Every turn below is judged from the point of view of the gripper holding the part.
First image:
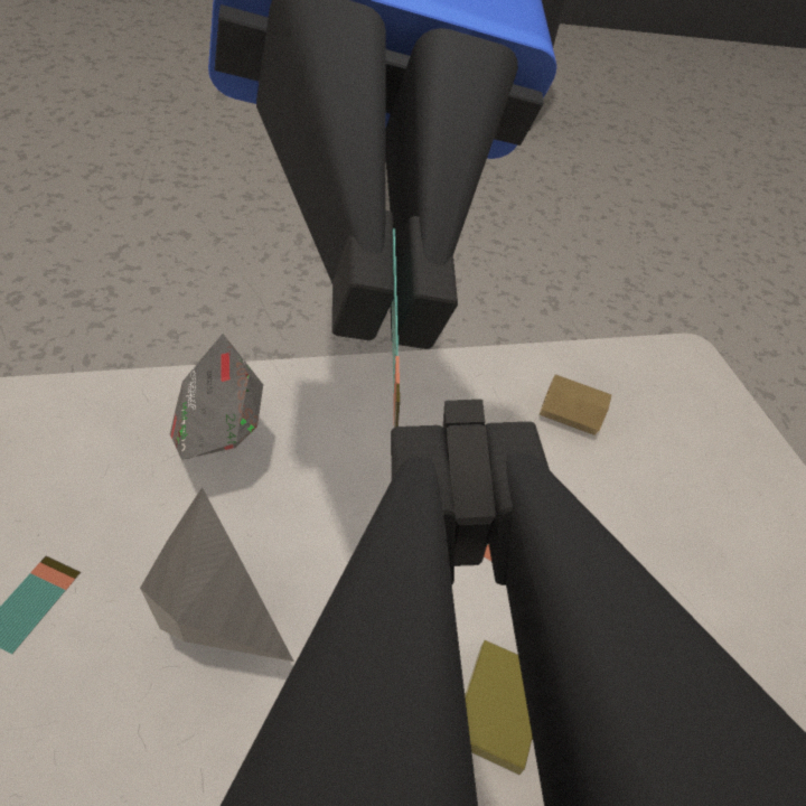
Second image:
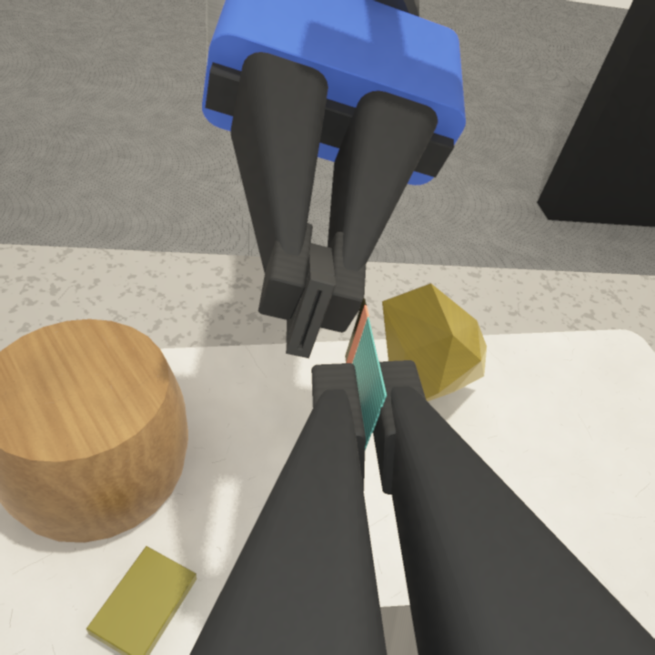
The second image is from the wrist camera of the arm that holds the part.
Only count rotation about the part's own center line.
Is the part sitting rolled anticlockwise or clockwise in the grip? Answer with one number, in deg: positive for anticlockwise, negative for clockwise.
-15.2
